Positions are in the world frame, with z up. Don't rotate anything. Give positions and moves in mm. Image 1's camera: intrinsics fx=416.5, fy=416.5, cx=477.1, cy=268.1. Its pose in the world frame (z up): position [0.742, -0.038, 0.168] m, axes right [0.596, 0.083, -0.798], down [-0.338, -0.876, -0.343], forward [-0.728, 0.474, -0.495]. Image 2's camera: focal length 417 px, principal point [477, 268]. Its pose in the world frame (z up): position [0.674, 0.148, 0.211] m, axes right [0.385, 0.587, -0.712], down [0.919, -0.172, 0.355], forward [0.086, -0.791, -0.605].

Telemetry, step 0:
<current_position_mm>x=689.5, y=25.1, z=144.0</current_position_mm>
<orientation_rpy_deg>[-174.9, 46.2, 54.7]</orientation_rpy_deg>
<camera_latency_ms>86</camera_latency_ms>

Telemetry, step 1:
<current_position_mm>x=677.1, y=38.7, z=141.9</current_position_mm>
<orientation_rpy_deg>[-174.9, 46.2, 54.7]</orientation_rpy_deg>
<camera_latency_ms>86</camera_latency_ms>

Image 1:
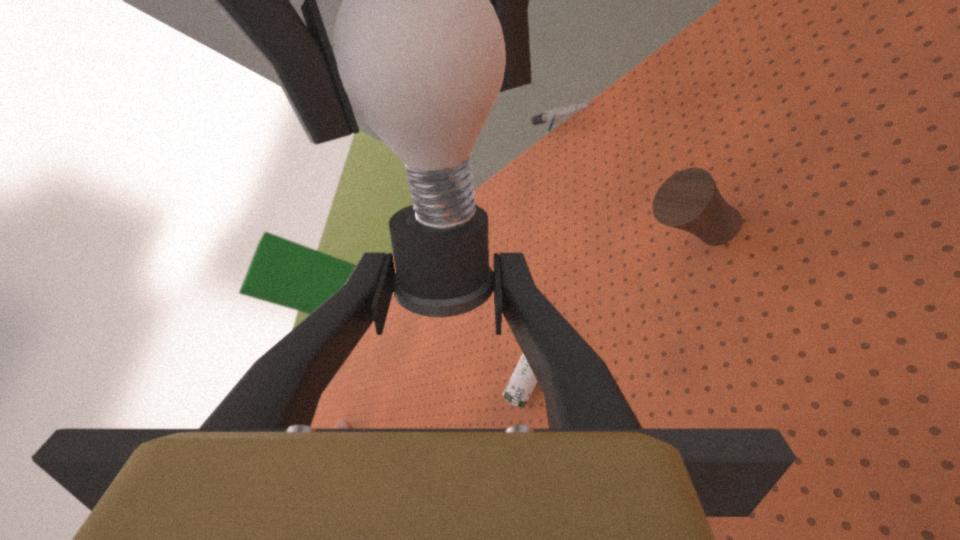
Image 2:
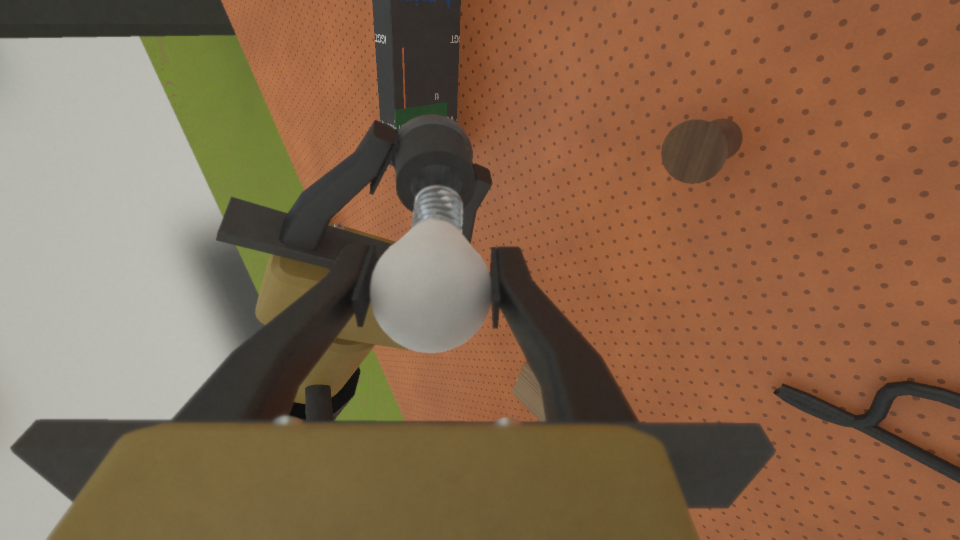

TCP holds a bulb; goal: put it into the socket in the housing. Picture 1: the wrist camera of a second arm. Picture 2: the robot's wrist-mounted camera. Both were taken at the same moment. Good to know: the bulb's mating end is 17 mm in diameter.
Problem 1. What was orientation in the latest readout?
[-174.9, 46.2, 54.7]
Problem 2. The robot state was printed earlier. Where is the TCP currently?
x=677.1, y=38.7, z=141.9
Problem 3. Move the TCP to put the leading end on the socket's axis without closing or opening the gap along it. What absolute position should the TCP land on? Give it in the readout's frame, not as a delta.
x=674.0, y=41.4, z=143.0
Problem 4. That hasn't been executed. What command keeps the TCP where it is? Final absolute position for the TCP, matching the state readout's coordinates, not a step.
x=677.1, y=38.7, z=141.9
